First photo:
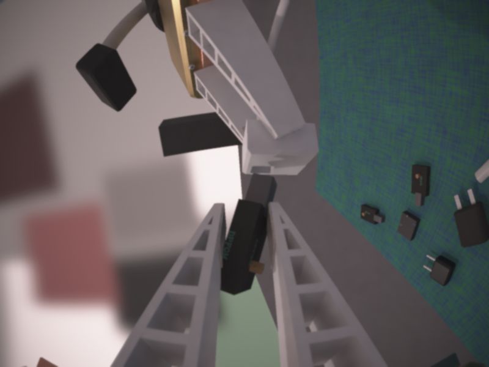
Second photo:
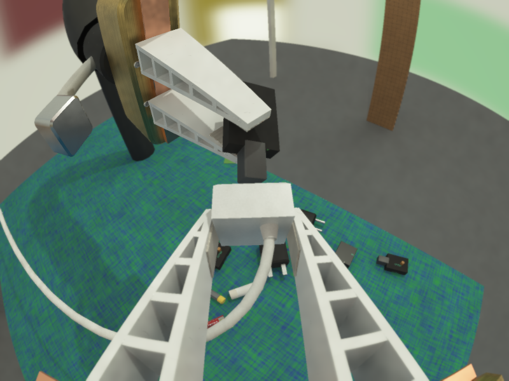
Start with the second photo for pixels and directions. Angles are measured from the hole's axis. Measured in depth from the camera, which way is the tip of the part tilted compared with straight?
Away from the camera
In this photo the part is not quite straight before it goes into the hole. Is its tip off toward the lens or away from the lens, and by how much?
Away from the lens, 17°
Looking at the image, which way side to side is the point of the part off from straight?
Left
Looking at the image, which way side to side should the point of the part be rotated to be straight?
Right
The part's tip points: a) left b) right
a
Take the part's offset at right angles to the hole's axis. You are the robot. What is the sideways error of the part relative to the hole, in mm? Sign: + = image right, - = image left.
-7 mm
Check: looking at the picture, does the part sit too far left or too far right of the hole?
Too far left
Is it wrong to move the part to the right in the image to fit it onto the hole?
No
